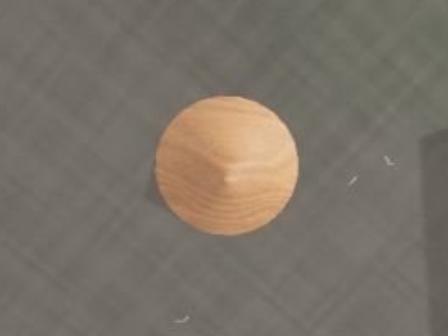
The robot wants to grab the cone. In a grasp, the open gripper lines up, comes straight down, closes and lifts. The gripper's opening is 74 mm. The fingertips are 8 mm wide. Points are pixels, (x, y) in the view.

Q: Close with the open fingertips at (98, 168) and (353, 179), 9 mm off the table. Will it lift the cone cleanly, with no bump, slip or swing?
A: No.
